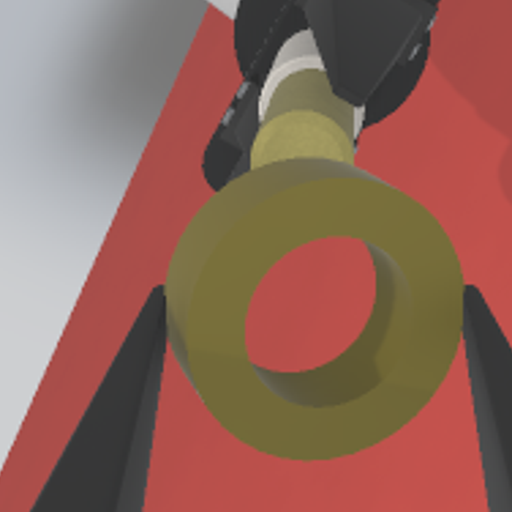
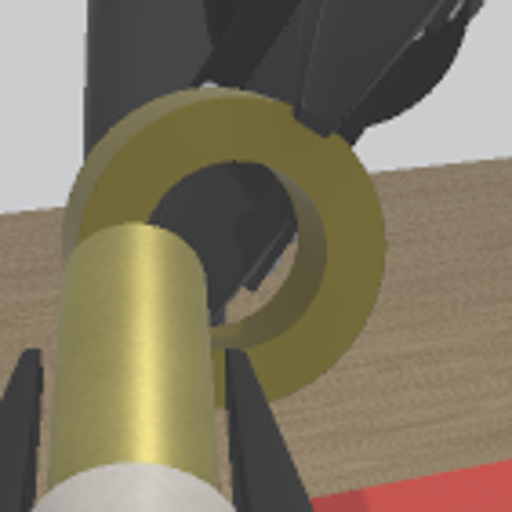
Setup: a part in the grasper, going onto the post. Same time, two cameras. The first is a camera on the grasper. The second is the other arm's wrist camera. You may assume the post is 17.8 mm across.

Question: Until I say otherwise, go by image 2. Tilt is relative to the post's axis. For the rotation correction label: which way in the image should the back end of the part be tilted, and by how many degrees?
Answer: Right, 11.5°
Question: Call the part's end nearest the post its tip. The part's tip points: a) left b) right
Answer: b
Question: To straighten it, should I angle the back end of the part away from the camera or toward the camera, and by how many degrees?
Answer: Toward the camera, 17.9 degrees
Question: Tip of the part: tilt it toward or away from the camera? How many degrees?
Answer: Away, 17.9°
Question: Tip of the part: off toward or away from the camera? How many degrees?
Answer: Toward, 17.9°
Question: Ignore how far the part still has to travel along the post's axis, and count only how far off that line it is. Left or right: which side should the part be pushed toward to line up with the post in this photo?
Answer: left
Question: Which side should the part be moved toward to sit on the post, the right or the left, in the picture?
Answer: left
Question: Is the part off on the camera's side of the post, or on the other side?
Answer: the other side
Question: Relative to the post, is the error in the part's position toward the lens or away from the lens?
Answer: Away from the lens
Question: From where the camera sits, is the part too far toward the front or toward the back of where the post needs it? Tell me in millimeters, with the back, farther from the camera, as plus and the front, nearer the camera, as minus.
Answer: +9.1 mm
